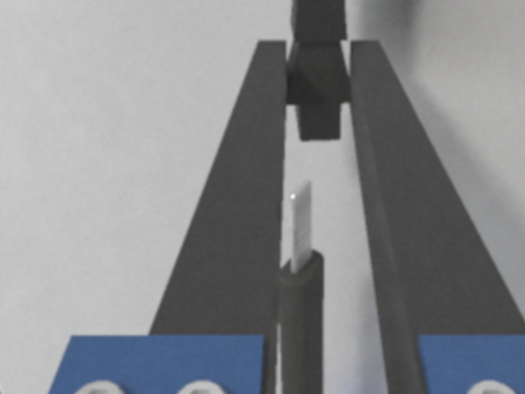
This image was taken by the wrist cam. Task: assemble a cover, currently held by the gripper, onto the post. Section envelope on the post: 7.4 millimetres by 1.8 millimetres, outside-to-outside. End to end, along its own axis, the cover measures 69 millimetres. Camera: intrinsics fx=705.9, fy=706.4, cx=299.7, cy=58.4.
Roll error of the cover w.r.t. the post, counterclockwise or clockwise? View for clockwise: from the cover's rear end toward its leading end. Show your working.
Across its leading end, its midline runs from (297, 126) to (336, 124)
Matched to the post, that would run from (299, 120) to (334, 130)
So it's rolled about 34° counterclockwise
=> Counterclockwise

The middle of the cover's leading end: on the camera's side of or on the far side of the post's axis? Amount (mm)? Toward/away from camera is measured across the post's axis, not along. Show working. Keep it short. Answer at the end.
Leading end at (317, 125), post at (300, 186)
Gap along the axis ≈ 12.7 mm
Pushed straight on, it lands at (316, 177)
Its miss has a component of 9.9 px away from the camera
Scale that way ≈ 2.65 px/mm
Offset = 9.9 / 2.65 = 3.7 mm
=> Far side, 3.7 mm

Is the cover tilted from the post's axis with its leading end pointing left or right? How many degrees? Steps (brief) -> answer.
Leading end at (317, 125)
20 mm back along its center line: (317, 35)
If it were straight, that would be at (317, 36)
The difference has a component of 0.9 px right
At about 5.07 px/mm, that's 0.9 / 5.07 = 0.2 mm
Its rear end leans asin(0.2 / 20) = 1° that way, so its leading end points left
=> Left, 1 degree

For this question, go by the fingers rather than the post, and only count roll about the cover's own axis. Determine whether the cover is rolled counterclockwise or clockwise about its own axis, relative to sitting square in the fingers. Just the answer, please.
Counterclockwise

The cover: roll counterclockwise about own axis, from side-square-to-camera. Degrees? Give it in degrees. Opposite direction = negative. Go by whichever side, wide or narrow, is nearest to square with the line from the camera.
6
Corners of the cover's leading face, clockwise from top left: (294, 111), (332, 109), (341, 141), (299, 142)
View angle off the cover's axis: 62 degrees
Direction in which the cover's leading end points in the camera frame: [0.00, 0.92, 0.38]
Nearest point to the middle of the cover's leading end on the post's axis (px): (300, 134)
